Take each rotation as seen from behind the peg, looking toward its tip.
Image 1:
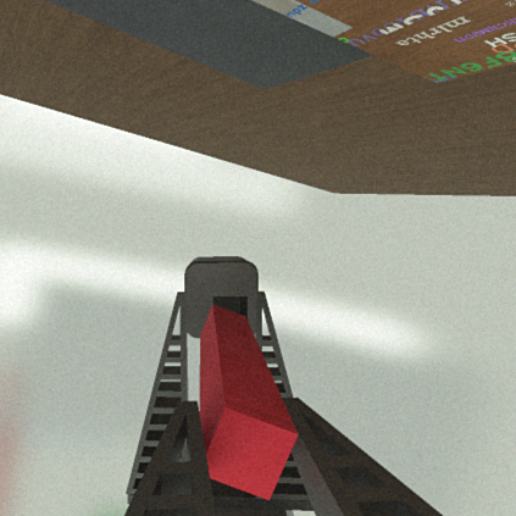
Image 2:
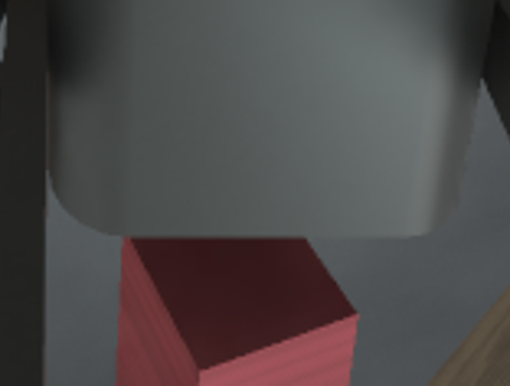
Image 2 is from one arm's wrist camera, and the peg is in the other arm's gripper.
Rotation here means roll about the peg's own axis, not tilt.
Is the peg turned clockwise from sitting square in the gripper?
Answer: Yes
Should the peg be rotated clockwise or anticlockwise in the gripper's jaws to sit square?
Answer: Anticlockwise
